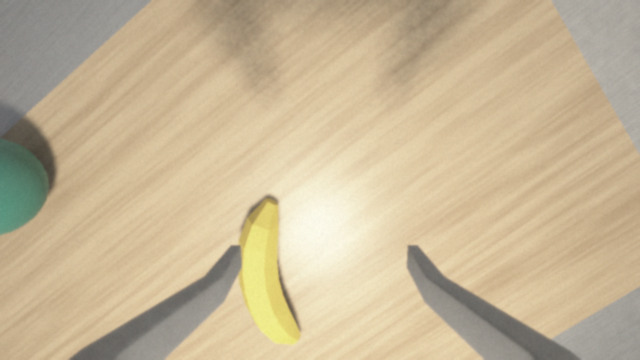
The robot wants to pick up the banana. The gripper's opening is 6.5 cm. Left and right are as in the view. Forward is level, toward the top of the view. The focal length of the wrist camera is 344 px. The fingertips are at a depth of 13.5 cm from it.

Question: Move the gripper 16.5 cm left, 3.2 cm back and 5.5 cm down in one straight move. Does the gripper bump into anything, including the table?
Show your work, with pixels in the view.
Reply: Path of the gripper's tip: (324, 256) to (37, 265)
Height above the table: 12.7 cm to 7.2 cm
Nothing is in the way.
Answer: No

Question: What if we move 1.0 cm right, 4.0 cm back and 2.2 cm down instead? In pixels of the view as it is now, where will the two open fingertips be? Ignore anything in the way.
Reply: (277, 313) and (412, 313)

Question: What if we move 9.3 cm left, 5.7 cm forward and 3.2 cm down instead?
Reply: (48, 109) and (191, 108)

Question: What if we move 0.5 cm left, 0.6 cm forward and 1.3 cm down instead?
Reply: (237, 230) and (389, 230)
